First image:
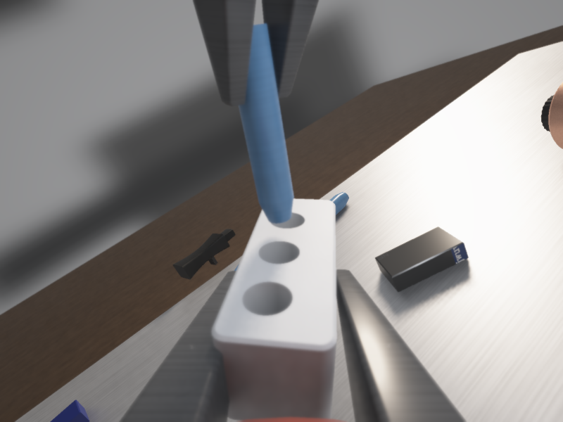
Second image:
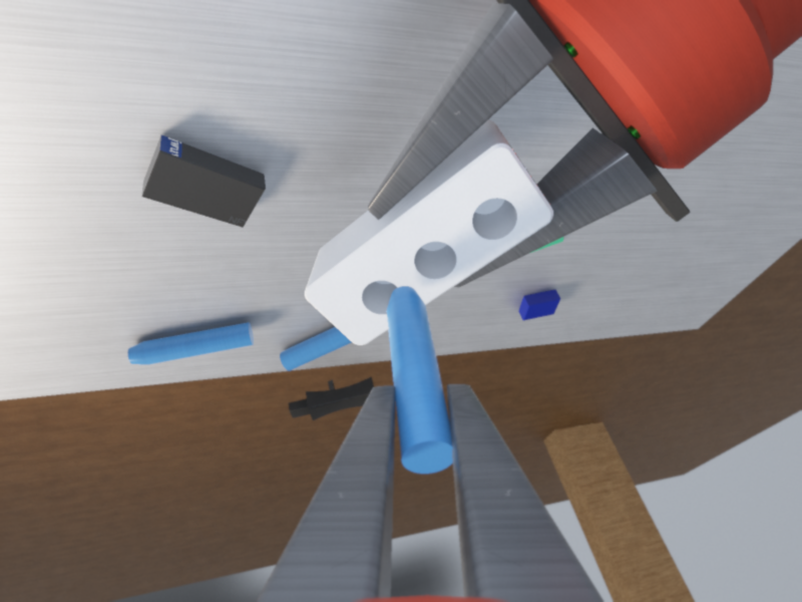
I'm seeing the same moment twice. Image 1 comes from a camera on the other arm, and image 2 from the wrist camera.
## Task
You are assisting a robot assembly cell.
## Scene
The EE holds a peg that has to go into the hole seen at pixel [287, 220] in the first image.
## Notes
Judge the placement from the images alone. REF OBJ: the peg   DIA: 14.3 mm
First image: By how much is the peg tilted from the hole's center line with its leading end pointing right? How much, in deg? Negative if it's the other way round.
7.9
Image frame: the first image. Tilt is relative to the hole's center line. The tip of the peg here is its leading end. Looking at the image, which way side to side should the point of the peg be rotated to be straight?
Left
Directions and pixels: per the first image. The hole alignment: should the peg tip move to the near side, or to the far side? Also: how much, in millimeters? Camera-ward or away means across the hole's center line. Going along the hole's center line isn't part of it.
9.3 mm to the far side
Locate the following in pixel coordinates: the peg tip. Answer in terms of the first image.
[279, 217]
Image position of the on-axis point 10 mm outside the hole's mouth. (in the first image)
[287, 199]
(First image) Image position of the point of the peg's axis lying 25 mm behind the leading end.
[269, 160]
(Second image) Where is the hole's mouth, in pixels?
[381, 297]
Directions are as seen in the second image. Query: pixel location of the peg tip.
[404, 296]
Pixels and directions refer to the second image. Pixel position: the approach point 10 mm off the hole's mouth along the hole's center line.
[380, 312]
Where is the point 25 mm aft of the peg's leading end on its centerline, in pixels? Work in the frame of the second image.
[411, 341]
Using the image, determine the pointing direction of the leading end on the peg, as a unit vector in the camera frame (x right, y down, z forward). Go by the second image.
[-0.09, -0.62, 0.78]
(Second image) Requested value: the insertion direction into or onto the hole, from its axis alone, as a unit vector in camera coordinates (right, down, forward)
[0.02, -0.55, 0.84]
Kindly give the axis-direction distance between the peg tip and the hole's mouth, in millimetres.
6.2
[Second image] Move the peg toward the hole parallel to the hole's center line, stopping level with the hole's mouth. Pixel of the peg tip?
[404, 287]
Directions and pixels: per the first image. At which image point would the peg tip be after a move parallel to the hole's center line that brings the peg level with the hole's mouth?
[279, 230]
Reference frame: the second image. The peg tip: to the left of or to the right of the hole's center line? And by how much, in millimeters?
8.5 mm right
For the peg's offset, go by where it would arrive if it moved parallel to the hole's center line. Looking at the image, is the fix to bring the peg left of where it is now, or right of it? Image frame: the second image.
The fix is to bring it left.
